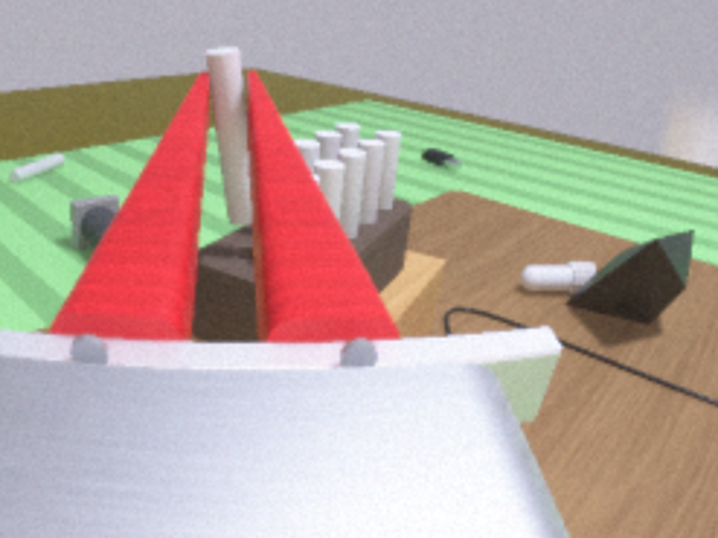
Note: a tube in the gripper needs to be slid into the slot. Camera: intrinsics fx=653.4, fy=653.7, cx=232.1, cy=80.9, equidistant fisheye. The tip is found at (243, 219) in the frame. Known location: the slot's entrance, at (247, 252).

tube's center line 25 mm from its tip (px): (234, 146)
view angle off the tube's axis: 65.7°
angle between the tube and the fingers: 95.7°
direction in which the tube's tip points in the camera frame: [0.12, 0.97, 0.21]
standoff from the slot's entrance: 12.5 mm
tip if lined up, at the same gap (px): (249, 217)
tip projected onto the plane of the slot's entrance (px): (241, 255)
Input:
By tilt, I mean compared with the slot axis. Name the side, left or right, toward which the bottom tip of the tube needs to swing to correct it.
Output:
left
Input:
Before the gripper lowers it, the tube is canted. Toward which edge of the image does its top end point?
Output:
Left
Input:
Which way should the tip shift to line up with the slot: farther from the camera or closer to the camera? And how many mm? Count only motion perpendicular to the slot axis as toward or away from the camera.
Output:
Unclear from this view: probably between 3.0 mm closer and 7.0 mm farther. A closer look or another angle would help.
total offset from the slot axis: 3.2 mm
